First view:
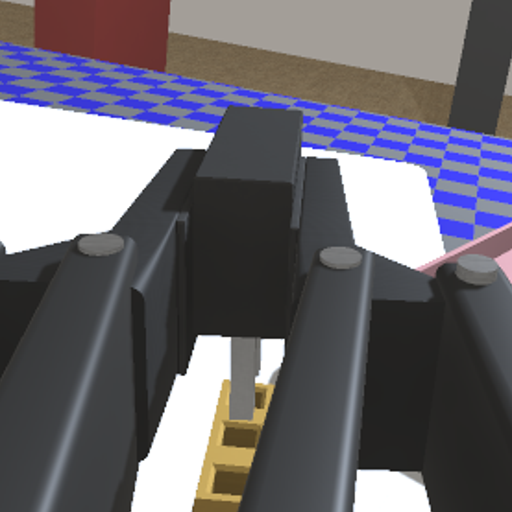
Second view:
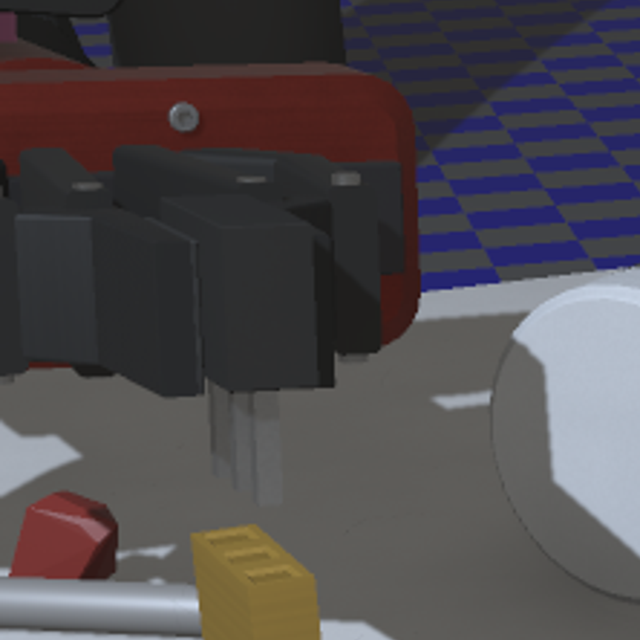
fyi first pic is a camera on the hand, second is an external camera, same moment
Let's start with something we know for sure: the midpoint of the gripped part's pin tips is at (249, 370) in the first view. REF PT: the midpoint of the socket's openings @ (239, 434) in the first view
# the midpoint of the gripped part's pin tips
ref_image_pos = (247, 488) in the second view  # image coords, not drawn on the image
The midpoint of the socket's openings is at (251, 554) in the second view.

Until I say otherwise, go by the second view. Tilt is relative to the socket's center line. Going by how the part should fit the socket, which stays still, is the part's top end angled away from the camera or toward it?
The top end is angled 4 degrees away from the camera.
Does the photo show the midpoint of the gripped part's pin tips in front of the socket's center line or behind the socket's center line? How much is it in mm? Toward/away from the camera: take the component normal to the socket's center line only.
3.1 mm in front
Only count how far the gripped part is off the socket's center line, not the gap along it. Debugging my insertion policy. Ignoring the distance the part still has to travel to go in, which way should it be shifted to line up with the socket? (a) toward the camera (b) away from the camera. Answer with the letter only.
b
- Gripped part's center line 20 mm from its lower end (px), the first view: (252, 266)
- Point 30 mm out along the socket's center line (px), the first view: (258, 278)
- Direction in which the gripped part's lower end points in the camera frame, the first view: [-0.09, 0.92, 0.38]
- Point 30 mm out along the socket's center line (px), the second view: (229, 361)
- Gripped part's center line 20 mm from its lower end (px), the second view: (240, 356)
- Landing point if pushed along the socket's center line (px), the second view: (255, 559)
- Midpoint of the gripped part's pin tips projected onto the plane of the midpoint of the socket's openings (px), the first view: (242, 424)
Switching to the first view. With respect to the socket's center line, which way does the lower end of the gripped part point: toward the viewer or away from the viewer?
Away
